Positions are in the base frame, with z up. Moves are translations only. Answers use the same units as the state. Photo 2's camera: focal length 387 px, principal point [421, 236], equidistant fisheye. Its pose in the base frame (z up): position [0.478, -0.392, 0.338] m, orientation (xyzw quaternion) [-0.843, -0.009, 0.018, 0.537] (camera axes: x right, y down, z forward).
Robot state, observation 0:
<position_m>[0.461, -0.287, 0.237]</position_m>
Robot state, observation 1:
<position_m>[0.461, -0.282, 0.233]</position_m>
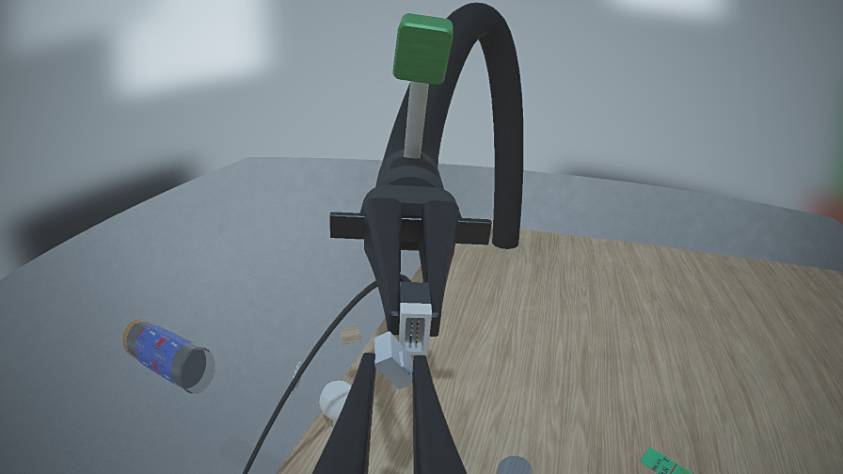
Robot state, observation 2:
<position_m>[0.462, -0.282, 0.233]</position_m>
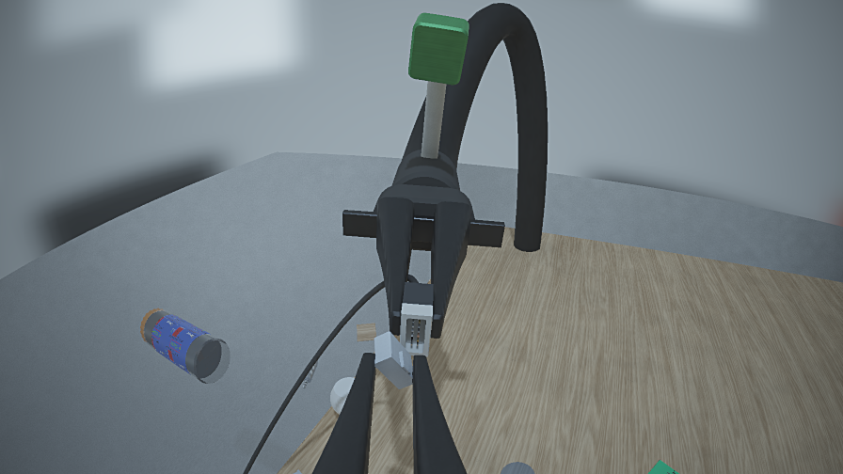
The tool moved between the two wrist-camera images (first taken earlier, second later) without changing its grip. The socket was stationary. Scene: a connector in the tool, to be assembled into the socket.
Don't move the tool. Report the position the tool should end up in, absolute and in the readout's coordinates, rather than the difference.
[0.462, -0.282, 0.233]
